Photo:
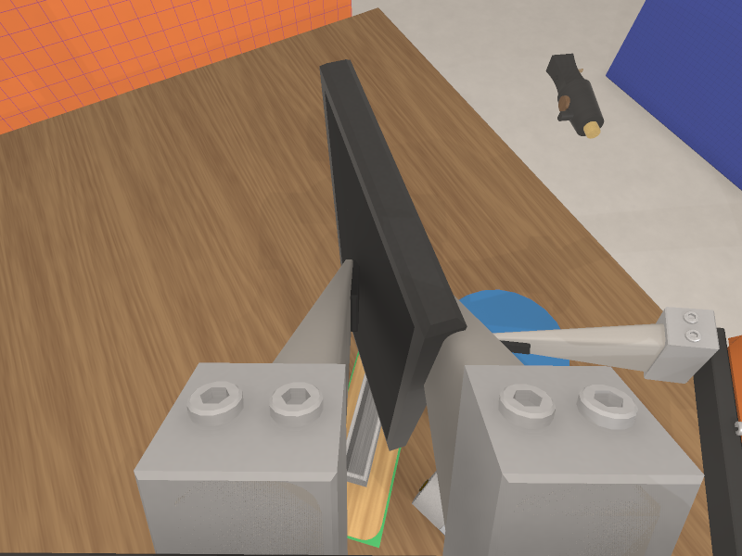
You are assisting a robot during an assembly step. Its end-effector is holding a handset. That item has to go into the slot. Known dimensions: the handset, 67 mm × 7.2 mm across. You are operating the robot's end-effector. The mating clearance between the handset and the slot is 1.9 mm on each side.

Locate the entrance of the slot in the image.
[370, 404]

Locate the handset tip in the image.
[373, 374]

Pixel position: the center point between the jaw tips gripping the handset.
[381, 275]

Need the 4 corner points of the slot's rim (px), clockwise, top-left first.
[376, 342], [395, 347], [363, 475], [342, 469]

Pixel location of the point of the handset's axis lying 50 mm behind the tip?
[374, 334]

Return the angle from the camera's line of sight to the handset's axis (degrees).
16°

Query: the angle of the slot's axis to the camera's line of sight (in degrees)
12°

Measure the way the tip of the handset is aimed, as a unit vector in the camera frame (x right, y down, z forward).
[0.00, 0.46, 0.89]

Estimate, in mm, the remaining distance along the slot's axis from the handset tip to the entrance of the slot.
Can't tell exactly when looking along the axis: probably 45 to 71 mm. A side view would settle it.

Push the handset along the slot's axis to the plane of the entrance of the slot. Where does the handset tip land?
[372, 399]

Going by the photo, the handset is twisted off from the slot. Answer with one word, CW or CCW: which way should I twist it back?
CW

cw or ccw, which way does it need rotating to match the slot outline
cw

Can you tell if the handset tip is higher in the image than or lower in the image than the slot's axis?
higher

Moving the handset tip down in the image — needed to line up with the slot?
yes

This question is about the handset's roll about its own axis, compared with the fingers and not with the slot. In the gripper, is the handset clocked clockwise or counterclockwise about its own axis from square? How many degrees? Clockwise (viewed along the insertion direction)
counterclockwise, 17°

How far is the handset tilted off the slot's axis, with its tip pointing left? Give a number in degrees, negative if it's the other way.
0
